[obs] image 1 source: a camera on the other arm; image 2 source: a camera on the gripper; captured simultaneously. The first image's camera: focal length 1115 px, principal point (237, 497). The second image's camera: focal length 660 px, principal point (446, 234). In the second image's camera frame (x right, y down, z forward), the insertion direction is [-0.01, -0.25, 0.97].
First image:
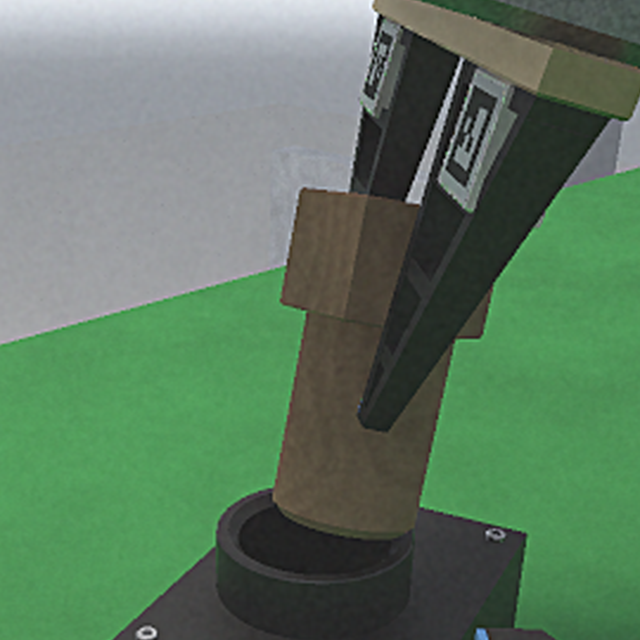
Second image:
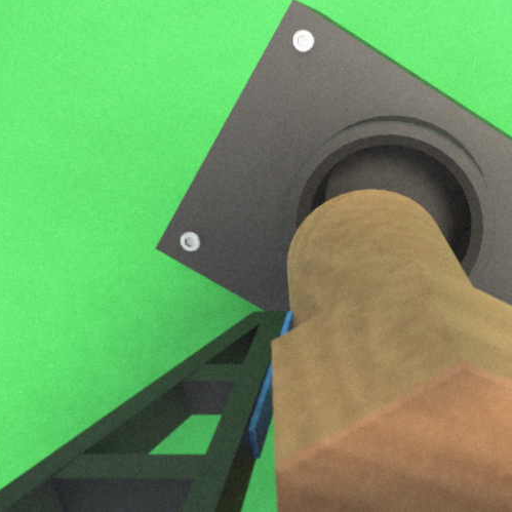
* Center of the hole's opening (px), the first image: (315, 528)
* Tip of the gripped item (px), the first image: (341, 519)
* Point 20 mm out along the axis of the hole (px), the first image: (318, 435)
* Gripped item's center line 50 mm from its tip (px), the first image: (394, 255)
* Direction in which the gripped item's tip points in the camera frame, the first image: [-0.17, 0.96, 0.23]
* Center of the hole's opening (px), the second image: (389, 228)
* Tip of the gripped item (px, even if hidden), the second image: (366, 257)
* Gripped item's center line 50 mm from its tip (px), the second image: (429, 458)
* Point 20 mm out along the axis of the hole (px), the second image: (380, 259)
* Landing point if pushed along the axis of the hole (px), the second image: (368, 251)
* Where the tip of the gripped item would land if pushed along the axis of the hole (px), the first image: (340, 538)
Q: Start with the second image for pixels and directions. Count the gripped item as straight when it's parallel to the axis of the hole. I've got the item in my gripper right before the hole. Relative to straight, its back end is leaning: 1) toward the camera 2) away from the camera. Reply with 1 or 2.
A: 2
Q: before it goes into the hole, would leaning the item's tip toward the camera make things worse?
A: yes
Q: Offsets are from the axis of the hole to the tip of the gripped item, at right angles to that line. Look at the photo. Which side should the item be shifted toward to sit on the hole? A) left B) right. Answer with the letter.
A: B
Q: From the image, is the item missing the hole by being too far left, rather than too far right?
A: Yes
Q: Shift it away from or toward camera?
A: Toward
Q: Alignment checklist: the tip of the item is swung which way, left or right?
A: left
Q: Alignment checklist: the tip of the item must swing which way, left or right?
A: right
